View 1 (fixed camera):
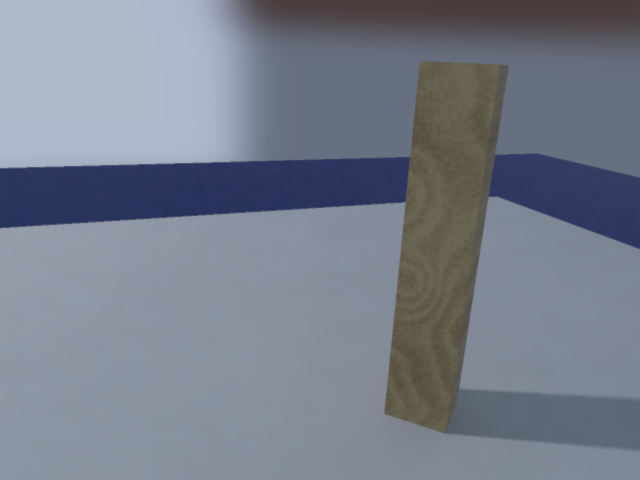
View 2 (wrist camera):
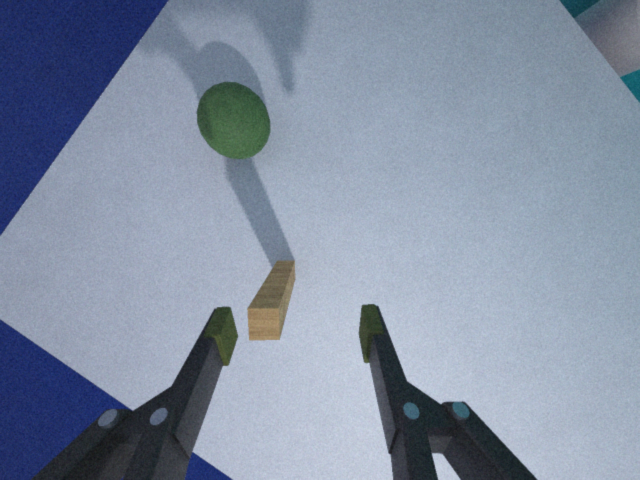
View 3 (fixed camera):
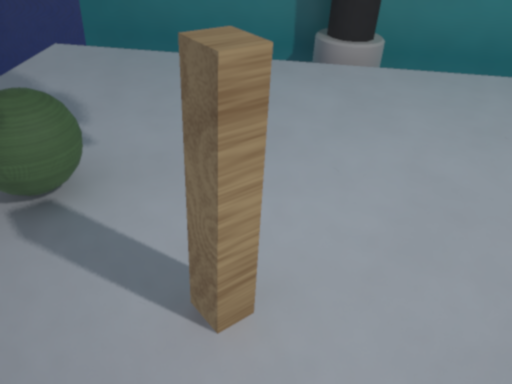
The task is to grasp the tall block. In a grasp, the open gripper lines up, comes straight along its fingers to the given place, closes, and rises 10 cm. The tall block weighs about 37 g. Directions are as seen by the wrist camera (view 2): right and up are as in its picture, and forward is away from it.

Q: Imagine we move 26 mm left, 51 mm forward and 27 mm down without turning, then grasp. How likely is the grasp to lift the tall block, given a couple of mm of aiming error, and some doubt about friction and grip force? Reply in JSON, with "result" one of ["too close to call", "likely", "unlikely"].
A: {"result": "likely"}

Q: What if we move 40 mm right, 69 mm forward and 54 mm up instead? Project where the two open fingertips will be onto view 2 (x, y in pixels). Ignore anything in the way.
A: (318, 222) and (397, 221)

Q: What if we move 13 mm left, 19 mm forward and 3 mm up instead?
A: (224, 304) and (332, 302)
